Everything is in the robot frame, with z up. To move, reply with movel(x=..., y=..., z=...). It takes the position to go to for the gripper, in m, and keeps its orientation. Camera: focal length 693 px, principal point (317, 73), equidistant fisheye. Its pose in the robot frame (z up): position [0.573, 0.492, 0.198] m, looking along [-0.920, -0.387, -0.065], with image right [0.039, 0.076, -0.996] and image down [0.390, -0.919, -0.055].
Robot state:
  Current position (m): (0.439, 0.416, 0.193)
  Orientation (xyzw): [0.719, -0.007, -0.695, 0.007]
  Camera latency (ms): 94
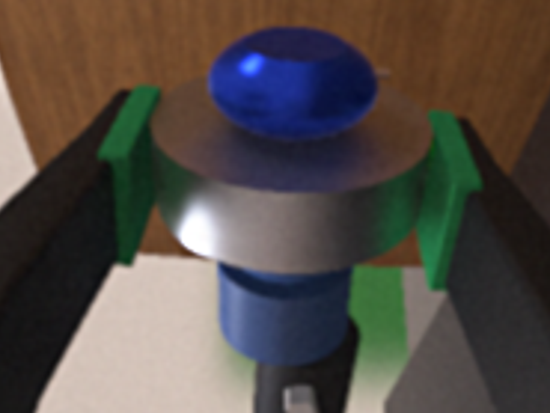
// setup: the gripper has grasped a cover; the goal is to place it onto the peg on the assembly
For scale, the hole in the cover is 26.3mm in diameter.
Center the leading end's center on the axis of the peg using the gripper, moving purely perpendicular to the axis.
movel(x=0.441, y=0.416, z=0.186)
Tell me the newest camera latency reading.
94 ms
